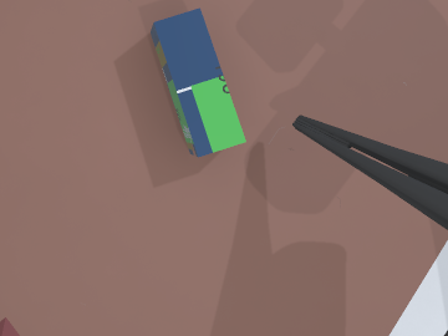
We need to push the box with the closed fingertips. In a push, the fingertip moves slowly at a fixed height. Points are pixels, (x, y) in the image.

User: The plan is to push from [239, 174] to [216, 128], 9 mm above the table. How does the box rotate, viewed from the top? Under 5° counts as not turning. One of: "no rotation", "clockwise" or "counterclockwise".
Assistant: no rotation
